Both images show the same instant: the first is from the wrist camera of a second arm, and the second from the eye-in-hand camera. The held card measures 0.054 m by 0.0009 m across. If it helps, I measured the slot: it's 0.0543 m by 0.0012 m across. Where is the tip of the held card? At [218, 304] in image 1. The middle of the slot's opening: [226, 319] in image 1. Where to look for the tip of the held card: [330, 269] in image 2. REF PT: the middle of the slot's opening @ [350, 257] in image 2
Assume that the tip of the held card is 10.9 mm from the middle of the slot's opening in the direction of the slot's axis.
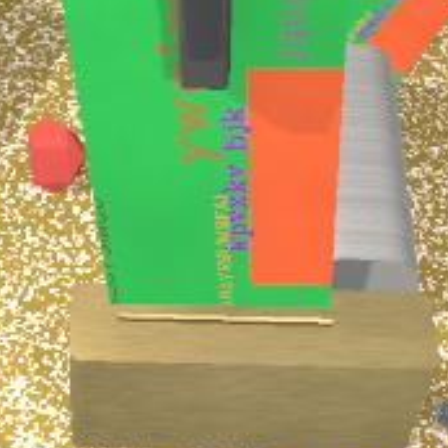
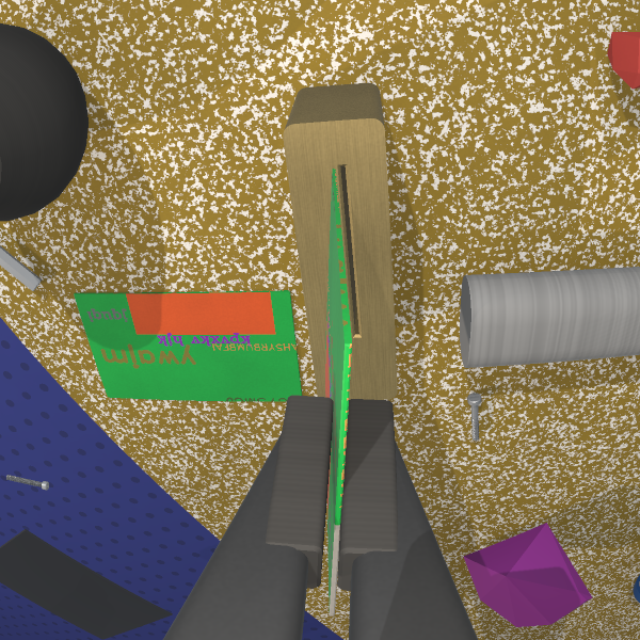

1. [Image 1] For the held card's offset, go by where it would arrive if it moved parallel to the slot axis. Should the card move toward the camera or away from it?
away
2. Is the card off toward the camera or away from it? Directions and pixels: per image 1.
toward
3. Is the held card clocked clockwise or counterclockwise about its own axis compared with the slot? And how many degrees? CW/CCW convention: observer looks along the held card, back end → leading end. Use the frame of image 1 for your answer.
clockwise, 7°
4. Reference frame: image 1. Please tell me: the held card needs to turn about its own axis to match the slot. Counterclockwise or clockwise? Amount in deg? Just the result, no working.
counterclockwise, 7°
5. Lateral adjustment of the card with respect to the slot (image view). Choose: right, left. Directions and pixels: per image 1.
Right
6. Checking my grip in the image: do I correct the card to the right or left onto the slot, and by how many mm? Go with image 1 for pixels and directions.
Right, 2.4 mm
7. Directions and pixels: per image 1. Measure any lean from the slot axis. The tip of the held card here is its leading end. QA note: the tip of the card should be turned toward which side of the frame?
Left
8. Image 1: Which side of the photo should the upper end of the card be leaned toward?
The right.
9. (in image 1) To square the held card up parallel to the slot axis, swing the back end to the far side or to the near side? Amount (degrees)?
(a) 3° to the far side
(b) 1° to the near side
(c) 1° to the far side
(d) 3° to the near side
d
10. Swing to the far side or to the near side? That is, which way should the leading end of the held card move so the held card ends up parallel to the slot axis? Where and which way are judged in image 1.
far side
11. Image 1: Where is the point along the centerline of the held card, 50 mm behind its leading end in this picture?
[209, 126]
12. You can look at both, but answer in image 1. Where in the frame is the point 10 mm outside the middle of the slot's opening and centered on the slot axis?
[230, 292]
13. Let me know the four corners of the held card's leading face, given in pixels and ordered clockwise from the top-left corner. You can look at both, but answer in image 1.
[116, 301], [324, 305], [324, 307], [115, 304]
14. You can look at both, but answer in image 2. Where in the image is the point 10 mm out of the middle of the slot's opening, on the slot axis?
[350, 276]
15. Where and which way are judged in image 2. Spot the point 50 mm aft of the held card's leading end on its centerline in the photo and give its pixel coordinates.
[333, 373]
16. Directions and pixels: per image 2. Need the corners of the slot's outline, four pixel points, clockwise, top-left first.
[340, 171], [345, 170], [359, 332], [355, 333]
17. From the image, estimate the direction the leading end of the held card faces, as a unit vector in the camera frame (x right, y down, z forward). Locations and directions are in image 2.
[-0.02, -0.33, 0.94]
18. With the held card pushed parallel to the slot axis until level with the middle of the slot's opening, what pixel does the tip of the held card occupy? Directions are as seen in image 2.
[331, 248]
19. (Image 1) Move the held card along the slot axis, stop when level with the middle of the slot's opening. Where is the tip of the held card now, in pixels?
[214, 334]
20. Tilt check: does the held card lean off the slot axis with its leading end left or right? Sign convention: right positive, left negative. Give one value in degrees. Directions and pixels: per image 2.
-3
